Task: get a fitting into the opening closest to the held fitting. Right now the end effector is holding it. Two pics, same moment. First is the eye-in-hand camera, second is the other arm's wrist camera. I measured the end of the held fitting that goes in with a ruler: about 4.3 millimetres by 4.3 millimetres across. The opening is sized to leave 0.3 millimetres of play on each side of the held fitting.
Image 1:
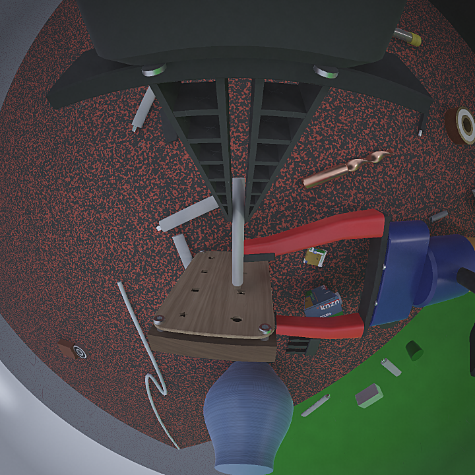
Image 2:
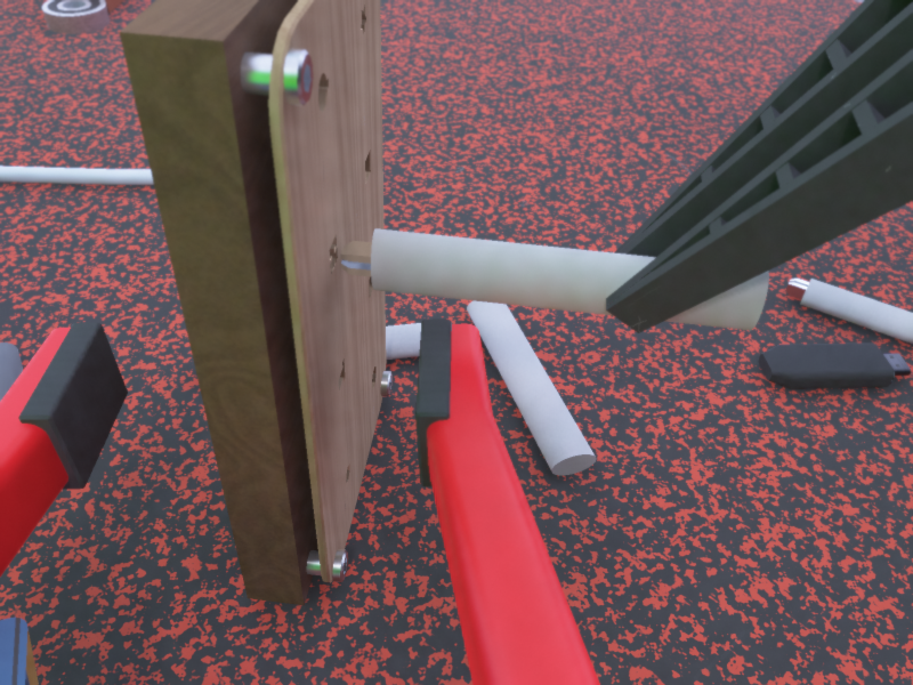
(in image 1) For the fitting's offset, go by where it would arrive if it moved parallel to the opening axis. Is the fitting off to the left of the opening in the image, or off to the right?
It's off to the left.

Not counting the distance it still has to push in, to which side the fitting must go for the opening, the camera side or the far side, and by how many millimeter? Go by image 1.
To the camera side, 2.2 mm.
